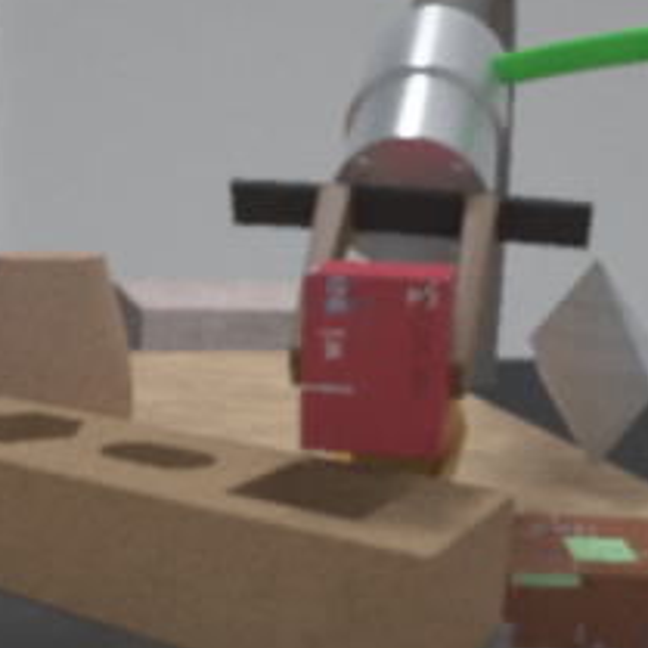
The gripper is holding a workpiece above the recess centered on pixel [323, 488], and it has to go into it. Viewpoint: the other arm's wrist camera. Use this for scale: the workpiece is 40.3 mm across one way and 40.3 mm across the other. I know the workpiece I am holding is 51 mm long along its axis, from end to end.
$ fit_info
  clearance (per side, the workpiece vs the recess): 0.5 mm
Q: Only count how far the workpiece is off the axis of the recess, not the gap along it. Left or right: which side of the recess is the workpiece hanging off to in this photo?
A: right
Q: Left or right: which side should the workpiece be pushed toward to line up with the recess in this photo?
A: left
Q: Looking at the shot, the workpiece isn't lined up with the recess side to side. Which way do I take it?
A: Left
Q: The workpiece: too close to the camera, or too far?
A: Too far
